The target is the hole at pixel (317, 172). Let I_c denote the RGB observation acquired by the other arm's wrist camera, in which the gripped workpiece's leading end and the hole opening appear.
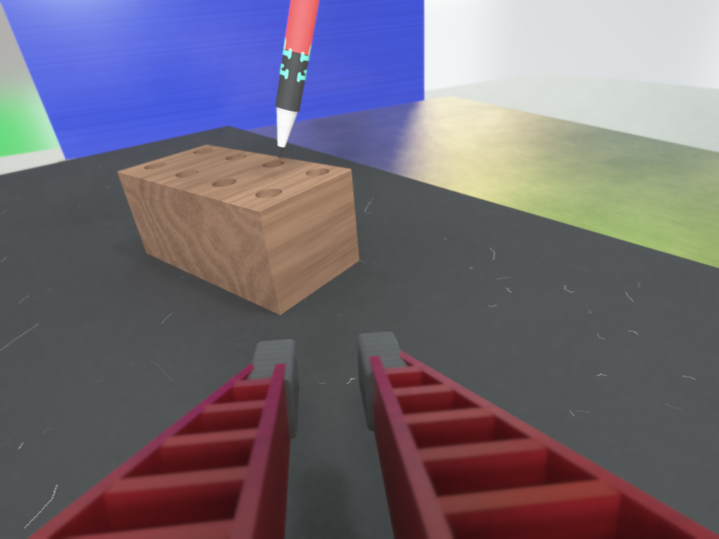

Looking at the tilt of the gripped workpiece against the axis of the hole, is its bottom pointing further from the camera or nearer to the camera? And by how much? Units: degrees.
nearer, 1 degree
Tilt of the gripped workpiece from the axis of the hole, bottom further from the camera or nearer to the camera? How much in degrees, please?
nearer, 1 degree
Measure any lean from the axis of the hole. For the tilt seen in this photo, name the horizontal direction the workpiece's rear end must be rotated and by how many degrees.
Left, 18°
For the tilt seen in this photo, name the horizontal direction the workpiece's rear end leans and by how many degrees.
Right, 18°
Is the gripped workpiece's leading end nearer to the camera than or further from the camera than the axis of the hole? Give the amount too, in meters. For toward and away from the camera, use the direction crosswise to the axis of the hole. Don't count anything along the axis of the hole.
nearer, 0.003 m
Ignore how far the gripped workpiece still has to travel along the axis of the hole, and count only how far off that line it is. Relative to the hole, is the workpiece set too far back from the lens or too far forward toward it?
Too far forward toward the lens, 3 mm.
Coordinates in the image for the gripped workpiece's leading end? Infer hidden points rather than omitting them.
(279, 157)
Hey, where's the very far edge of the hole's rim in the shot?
(316, 168)
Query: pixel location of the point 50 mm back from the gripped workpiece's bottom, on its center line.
(297, 47)
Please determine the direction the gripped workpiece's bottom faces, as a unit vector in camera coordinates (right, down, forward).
[-0.24, 0.88, 0.42]
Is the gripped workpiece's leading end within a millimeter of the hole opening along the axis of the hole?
no
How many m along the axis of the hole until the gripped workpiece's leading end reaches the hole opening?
0.010 m
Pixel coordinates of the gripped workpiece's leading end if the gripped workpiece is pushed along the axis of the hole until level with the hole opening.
(282, 178)
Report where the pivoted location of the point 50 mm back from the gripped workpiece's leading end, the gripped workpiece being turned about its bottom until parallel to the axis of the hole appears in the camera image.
(260, 44)
